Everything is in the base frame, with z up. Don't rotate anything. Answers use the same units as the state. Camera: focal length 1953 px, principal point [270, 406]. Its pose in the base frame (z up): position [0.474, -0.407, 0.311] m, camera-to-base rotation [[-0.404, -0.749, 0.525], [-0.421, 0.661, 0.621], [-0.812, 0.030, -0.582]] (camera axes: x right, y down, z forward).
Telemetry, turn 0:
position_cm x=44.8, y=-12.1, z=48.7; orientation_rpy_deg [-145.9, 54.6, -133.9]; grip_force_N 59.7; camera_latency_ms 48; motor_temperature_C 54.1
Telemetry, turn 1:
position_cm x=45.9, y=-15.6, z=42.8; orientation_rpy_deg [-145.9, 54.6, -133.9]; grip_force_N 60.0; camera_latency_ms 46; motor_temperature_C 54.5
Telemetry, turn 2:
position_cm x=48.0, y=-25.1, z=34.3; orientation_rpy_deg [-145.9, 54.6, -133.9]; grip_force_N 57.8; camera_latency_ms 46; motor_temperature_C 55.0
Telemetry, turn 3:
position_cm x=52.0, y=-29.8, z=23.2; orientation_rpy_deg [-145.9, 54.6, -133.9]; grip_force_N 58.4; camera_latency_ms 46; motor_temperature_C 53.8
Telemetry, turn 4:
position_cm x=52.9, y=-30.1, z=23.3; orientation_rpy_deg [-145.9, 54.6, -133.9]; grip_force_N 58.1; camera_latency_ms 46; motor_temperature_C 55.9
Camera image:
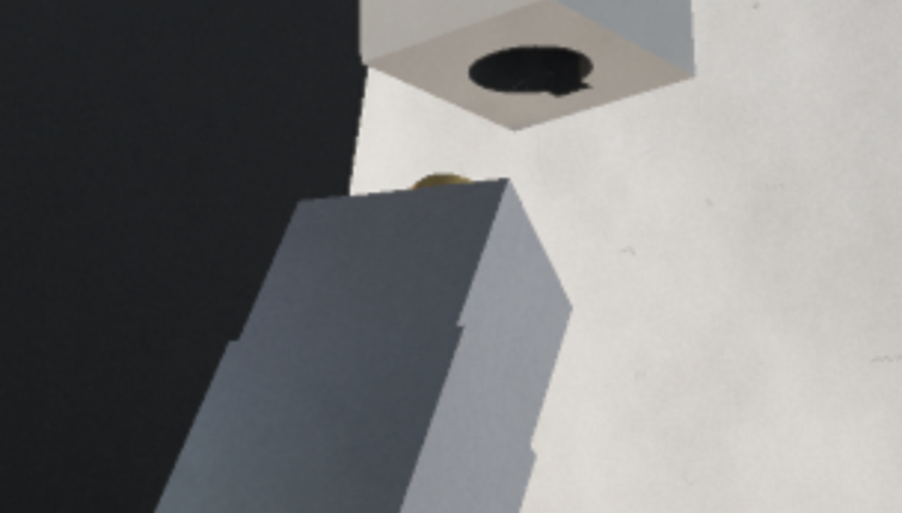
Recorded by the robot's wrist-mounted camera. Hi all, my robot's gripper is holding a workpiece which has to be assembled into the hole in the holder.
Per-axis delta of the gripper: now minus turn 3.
x=0.9, y=-0.3, z=0.1
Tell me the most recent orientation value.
[-145.9, 54.6, -133.9]
